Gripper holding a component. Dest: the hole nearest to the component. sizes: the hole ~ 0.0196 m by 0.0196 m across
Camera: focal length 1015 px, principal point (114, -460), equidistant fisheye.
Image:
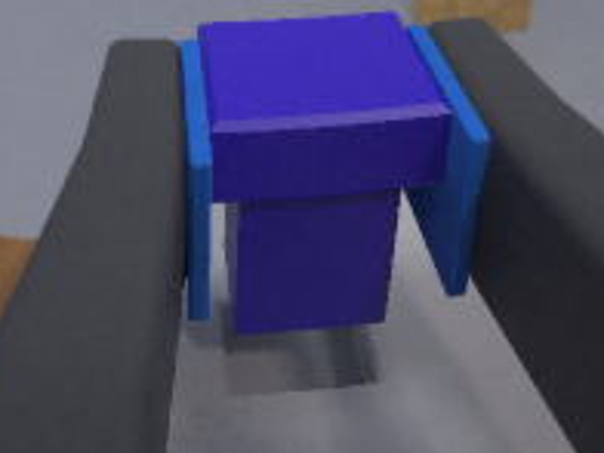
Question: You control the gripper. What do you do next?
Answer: It's lined up and straight, so push it straight in.
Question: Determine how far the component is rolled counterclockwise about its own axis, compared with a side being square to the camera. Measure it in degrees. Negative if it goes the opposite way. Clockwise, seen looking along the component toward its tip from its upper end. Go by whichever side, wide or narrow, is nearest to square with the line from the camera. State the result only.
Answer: 10
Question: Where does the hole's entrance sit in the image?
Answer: (295, 340)
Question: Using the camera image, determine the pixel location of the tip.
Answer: (300, 284)
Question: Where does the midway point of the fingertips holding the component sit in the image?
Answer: (300, 108)
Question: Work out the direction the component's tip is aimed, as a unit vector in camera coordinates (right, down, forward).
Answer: [0.02, 1.00, -0.01]
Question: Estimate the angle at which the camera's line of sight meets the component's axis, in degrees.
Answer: 49°
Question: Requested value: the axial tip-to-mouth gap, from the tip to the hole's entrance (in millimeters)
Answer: 11 mm
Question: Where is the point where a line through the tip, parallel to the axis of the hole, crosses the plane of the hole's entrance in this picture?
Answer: (295, 340)
